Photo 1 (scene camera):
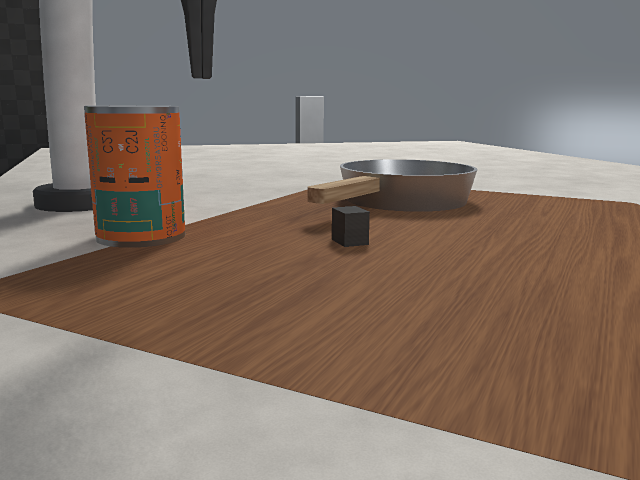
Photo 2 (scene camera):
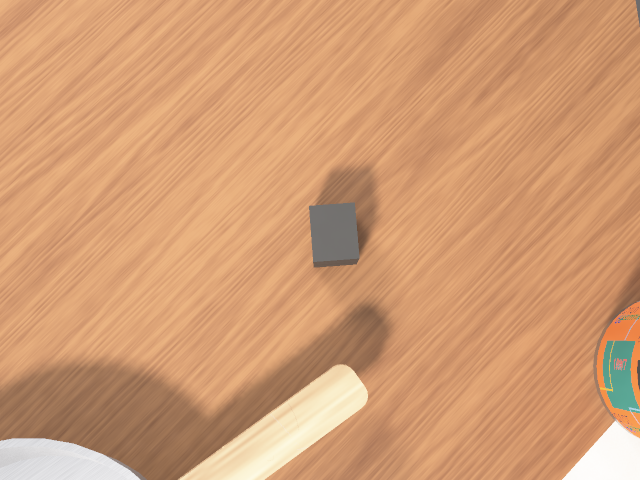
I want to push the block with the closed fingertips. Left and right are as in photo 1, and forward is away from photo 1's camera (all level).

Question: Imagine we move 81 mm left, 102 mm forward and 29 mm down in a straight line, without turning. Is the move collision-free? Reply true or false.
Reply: false
